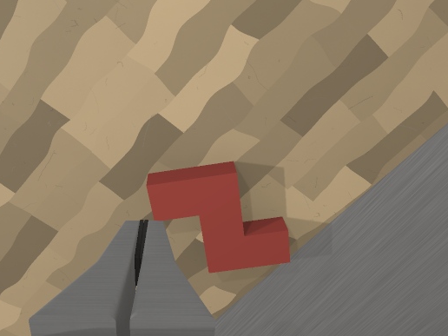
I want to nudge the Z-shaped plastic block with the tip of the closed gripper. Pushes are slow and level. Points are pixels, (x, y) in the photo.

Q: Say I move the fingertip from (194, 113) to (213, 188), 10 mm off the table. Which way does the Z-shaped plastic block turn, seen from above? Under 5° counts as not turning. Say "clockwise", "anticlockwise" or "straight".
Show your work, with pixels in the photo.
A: In the photo, it goes mostly down.
The center of mass is at (220, 219).
The push's line passes through the center of mass.
Pushing down, through the center of mass, slides it with almost no turn.
Answer: straight
